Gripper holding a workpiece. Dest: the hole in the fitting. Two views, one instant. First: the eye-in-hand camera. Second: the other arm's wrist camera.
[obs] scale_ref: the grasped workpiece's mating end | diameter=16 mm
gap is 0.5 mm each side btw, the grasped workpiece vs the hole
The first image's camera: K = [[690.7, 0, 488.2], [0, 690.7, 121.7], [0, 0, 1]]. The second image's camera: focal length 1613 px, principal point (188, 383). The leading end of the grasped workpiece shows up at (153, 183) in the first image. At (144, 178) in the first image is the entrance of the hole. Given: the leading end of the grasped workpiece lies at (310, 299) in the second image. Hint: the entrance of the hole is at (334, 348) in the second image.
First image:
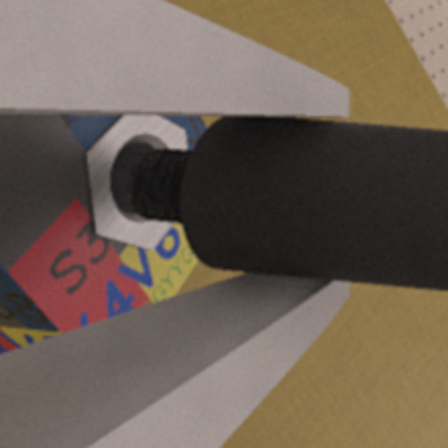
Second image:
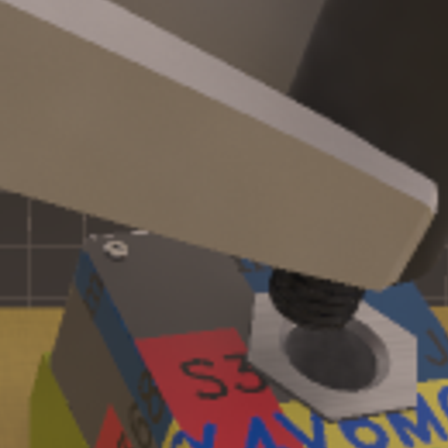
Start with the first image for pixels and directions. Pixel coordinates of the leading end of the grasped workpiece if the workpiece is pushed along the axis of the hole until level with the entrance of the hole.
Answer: (120, 182)
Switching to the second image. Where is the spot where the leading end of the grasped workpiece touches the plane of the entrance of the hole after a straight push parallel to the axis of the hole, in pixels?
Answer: (295, 335)
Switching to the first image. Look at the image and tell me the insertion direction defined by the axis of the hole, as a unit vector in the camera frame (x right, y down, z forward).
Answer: [-0.96, 0.00, 0.26]
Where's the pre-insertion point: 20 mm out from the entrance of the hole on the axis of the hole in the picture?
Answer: (219, 179)
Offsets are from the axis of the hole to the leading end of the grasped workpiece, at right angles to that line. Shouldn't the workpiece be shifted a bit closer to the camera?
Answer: No
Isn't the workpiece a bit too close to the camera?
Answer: Yes
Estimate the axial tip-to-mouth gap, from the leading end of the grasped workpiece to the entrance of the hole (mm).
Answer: 8.7 mm
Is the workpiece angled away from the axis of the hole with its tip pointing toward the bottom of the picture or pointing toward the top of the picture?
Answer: up
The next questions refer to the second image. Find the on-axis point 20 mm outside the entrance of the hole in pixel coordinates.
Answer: (373, 264)
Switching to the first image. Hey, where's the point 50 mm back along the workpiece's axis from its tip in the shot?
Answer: (365, 202)
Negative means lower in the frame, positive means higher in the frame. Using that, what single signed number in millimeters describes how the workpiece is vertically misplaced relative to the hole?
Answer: -1.2 mm
